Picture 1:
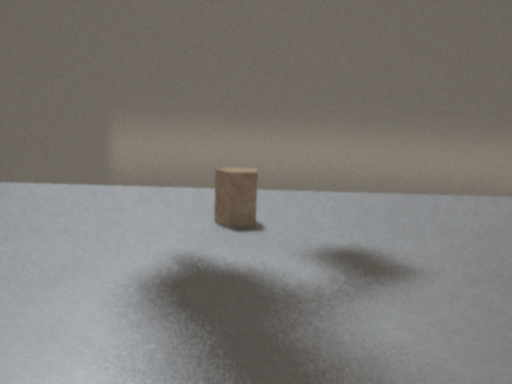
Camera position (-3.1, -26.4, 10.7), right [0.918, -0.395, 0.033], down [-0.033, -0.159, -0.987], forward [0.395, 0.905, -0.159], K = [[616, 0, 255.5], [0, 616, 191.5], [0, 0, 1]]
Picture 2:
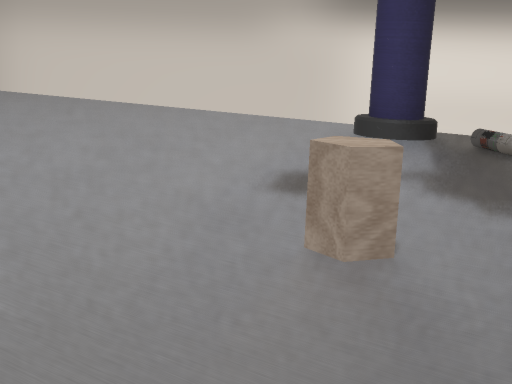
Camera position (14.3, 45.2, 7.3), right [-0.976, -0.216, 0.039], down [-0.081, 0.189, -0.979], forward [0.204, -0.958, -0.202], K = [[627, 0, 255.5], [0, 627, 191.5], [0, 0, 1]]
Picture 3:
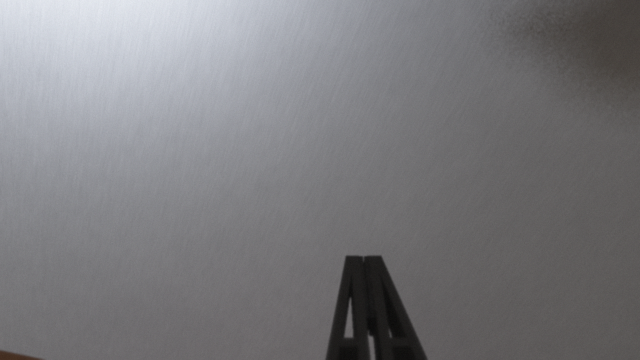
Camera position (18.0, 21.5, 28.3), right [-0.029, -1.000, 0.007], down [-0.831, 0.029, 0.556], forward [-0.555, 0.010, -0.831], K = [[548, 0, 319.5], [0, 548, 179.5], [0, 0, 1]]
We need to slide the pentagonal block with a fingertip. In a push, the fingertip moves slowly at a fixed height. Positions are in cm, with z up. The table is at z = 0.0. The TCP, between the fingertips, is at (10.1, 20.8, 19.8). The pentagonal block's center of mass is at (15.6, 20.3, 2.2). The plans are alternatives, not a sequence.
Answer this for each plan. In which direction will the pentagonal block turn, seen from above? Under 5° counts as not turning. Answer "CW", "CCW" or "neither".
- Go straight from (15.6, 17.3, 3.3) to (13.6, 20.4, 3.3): CW
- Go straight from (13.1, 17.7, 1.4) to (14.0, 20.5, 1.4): CW
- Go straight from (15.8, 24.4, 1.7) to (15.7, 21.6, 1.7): neither
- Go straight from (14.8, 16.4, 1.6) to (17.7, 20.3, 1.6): CCW
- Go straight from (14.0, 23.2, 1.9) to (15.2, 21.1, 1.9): neither
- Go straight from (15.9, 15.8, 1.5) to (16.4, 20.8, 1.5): CCW
